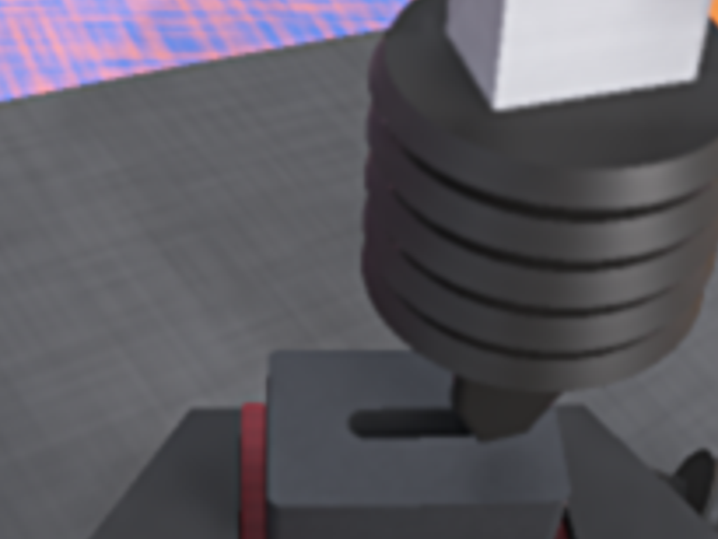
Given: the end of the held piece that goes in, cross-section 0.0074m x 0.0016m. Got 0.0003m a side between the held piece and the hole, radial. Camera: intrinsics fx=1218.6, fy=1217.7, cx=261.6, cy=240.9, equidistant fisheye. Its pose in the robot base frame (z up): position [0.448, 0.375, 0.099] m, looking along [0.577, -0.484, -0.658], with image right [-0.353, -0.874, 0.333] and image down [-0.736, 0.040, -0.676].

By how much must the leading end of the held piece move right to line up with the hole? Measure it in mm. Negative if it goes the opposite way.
-5.3
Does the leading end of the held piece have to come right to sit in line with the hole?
no
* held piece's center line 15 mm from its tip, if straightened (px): [545, 251]
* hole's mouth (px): [414, 423]
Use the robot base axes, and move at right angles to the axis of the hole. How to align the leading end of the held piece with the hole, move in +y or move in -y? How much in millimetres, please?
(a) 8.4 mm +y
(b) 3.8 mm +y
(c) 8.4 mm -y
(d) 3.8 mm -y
b
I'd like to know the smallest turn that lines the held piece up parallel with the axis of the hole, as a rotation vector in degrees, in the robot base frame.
[2, -1, 0]
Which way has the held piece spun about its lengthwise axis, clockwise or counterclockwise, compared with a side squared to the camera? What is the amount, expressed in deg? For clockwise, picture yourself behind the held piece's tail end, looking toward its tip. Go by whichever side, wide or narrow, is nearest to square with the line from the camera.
counterclockwise, 29.3°
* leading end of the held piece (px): [502, 433]
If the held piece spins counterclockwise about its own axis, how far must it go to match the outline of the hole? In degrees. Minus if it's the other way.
-12.9
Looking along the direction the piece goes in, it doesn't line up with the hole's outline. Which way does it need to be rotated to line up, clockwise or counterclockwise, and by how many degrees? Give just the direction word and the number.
clockwise 12.9
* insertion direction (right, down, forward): [0.00, 0.72, 0.69]
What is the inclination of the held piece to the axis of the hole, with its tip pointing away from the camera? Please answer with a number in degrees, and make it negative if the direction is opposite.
0.5
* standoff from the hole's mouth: 0.9 mm
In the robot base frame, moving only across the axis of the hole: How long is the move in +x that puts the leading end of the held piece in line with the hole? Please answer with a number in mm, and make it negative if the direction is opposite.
3.3
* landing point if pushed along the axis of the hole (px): [500, 443]
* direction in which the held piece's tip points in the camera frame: [0.03, 0.72, 0.69]
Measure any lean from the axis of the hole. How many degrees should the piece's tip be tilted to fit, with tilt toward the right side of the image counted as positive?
-1.5°
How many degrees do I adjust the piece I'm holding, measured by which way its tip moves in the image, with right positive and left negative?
-1.5°
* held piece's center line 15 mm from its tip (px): [537, 252]
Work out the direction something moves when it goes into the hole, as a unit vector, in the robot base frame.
[-0.13, -0.31, -0.94]
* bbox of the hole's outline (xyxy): [347, 407, 480, 438]
